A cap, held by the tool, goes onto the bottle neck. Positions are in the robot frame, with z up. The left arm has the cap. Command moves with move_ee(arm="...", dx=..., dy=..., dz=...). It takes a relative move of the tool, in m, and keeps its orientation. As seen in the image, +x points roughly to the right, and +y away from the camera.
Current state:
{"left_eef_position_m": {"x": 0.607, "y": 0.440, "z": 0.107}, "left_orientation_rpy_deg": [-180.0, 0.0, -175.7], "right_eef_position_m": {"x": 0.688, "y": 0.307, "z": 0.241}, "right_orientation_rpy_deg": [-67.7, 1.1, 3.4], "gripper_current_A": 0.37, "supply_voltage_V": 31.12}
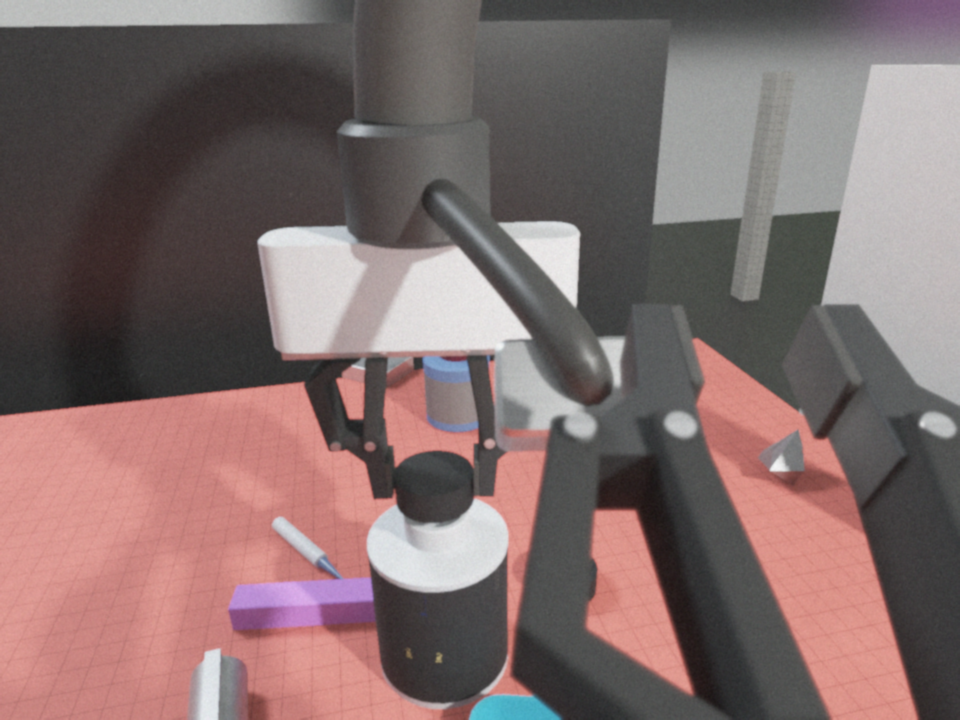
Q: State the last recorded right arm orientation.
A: [-67.7, 1.1, 3.4]
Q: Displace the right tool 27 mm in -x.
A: move_ee(arm="right", dx=-0.027, dy=0.000, dz=0.000)
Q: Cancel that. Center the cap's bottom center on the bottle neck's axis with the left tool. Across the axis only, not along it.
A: move_ee(arm="left", dx=0.000, dy=0.000, dz=0.000)
